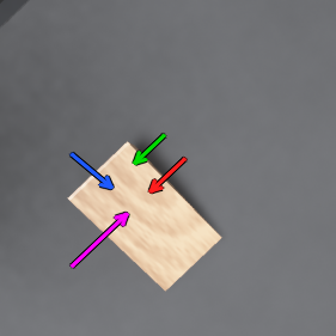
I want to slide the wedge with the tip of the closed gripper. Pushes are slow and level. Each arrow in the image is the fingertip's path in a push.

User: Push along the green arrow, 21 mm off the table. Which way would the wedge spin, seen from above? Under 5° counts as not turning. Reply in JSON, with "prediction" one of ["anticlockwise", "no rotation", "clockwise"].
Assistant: {"prediction": "anticlockwise"}
